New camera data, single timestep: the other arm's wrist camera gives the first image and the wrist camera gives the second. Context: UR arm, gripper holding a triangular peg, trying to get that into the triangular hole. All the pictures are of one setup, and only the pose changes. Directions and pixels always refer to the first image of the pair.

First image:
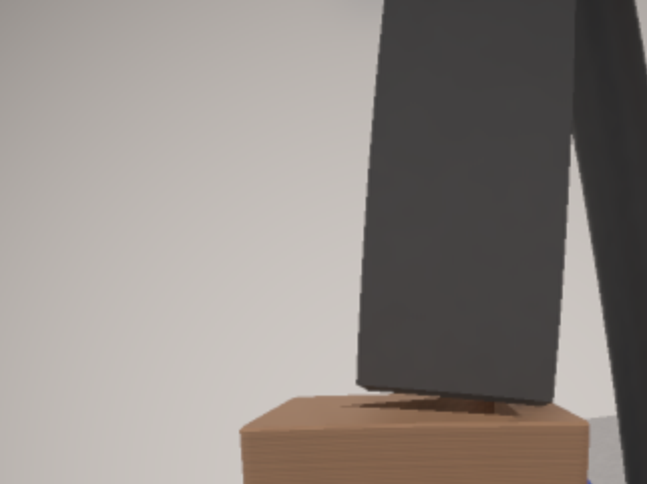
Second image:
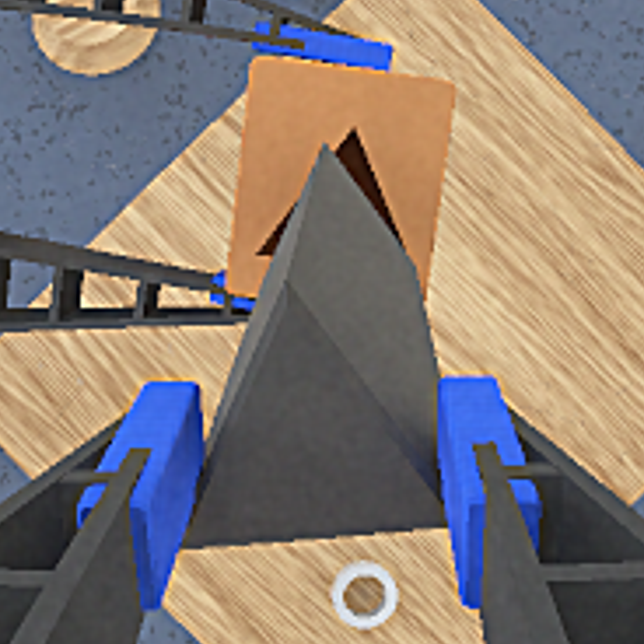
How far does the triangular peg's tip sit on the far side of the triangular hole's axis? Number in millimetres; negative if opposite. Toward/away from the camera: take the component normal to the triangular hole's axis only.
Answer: -1
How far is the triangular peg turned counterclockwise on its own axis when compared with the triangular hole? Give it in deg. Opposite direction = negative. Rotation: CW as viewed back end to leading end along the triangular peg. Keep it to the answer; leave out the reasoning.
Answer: 13
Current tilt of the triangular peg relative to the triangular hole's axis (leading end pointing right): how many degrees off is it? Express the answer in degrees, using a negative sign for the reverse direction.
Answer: -4
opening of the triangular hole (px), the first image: [451, 404]
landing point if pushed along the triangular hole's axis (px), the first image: [463, 404]

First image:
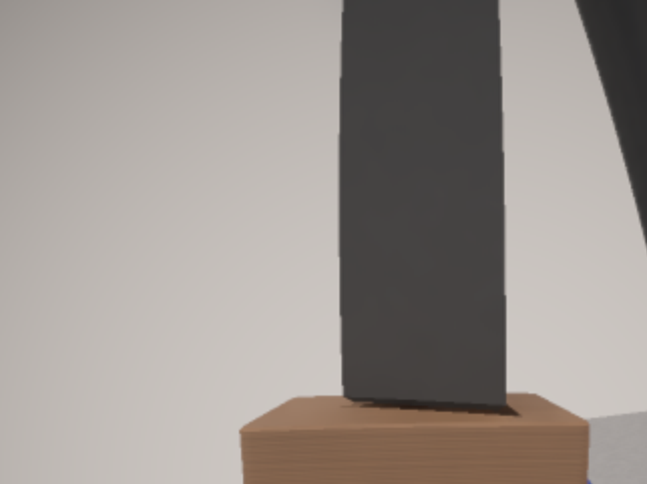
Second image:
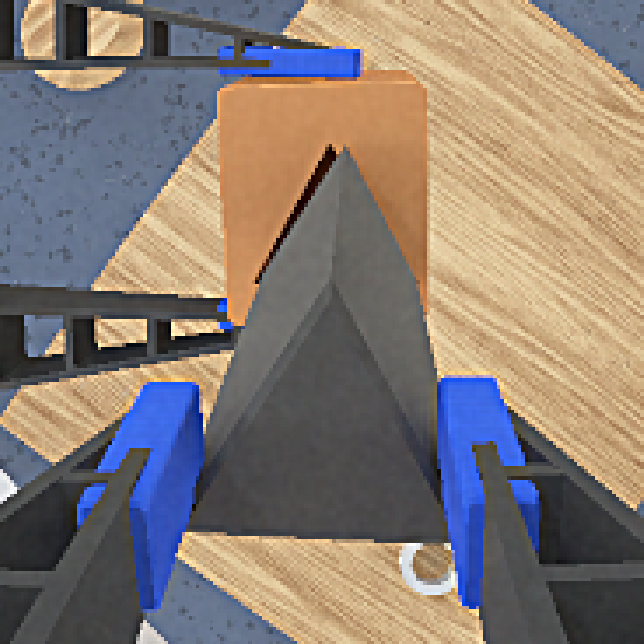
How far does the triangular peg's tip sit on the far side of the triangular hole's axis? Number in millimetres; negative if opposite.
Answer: 2
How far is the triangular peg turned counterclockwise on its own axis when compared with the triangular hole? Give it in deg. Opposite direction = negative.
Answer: -4
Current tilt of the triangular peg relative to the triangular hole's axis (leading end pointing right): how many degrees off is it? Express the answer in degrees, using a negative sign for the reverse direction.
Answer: 0
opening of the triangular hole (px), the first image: [451, 404]
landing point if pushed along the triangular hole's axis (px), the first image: [446, 402]

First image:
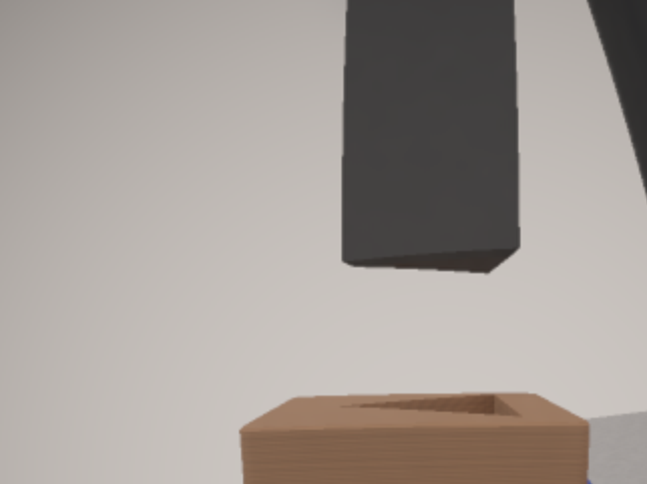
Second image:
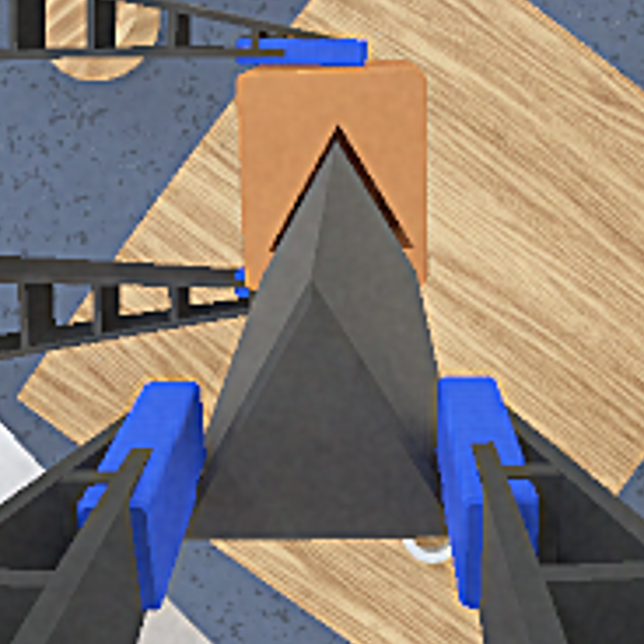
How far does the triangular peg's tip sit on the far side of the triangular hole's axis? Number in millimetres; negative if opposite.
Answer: 0
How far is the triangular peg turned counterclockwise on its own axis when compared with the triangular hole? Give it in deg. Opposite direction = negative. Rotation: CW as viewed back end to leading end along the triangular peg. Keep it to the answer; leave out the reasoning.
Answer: 0
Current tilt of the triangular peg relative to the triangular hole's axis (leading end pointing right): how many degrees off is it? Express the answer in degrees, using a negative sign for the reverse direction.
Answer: 0
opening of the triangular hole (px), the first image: [451, 404]
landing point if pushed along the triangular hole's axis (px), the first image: [451, 404]

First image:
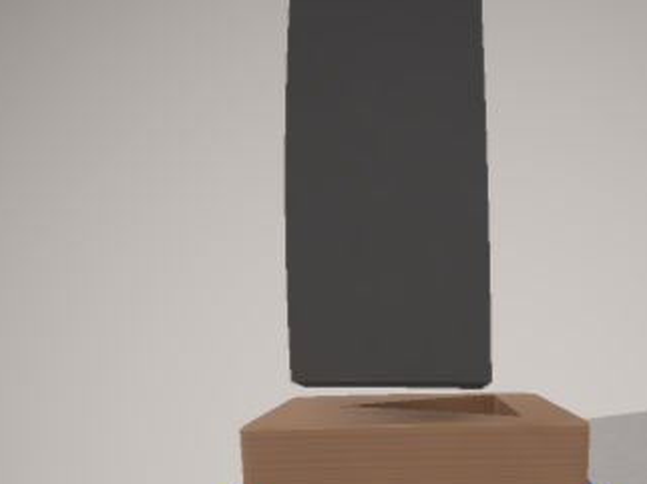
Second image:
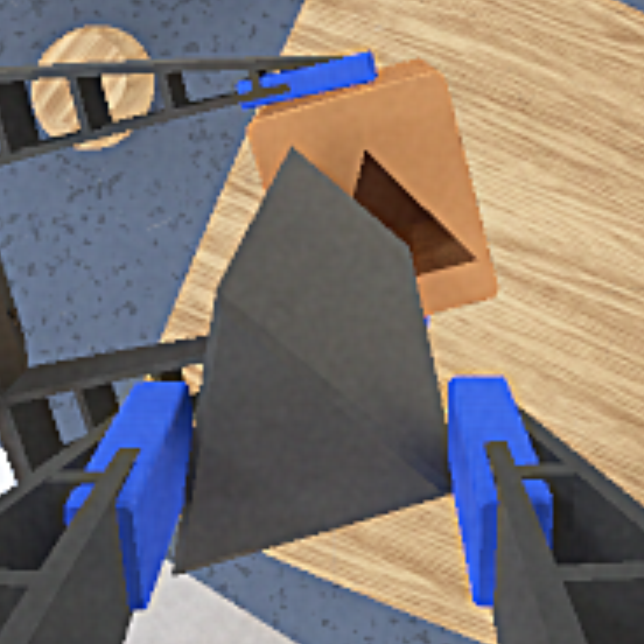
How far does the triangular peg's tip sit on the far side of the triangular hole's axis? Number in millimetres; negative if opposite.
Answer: -15
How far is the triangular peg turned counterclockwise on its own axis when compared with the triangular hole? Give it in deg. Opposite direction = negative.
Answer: 3
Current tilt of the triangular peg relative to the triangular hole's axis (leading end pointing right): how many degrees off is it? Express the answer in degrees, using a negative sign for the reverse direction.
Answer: 1
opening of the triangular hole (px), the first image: [451, 404]
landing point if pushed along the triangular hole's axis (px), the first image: [413, 414]

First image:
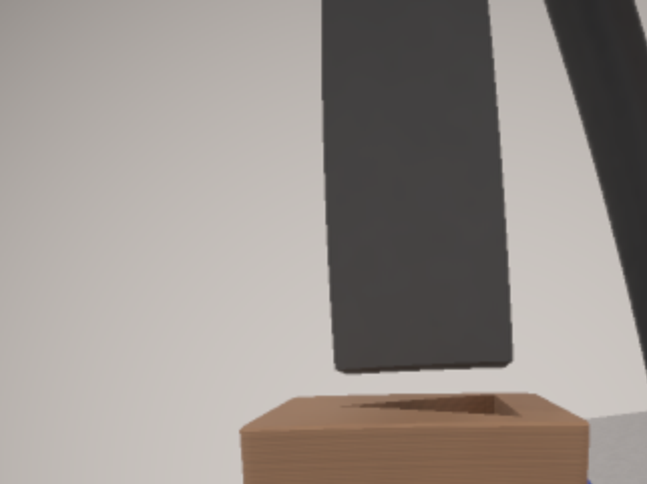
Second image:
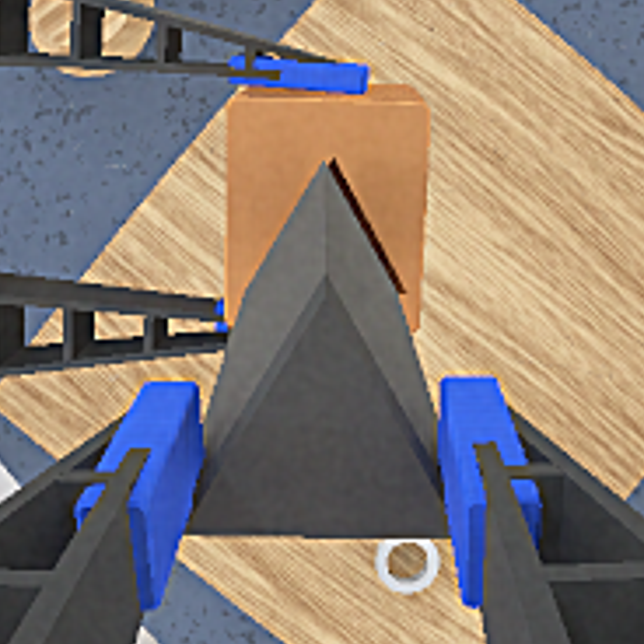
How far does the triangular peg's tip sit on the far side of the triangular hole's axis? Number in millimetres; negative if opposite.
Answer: -2
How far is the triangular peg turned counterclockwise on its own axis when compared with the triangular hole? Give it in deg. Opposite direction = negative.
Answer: 1
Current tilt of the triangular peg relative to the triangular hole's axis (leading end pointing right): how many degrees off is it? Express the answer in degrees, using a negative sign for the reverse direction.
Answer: 3
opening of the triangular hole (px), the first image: [451, 404]
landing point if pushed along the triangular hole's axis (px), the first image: [443, 405]

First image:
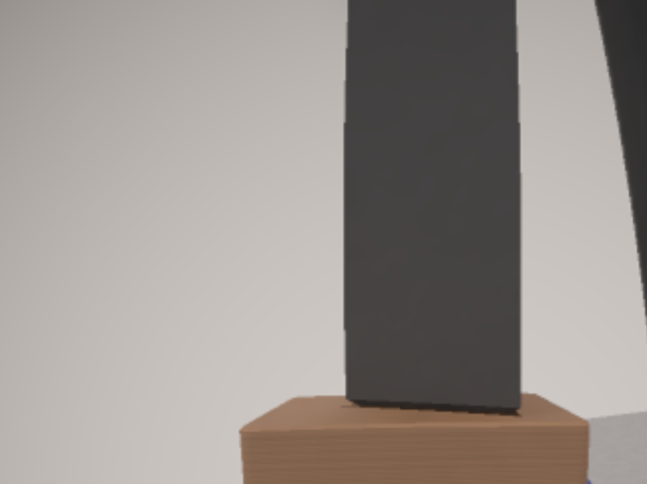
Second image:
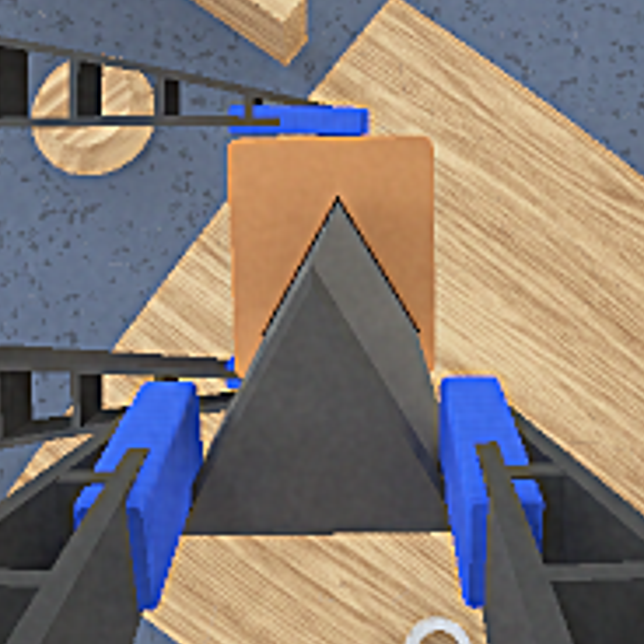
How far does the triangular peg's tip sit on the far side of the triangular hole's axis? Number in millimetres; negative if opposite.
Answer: 0
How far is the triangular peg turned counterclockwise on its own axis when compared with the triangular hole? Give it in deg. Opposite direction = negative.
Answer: 0
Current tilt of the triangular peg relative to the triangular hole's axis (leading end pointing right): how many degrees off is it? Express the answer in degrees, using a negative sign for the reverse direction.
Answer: 0
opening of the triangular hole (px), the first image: [451, 404]
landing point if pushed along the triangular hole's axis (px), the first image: [452, 404]
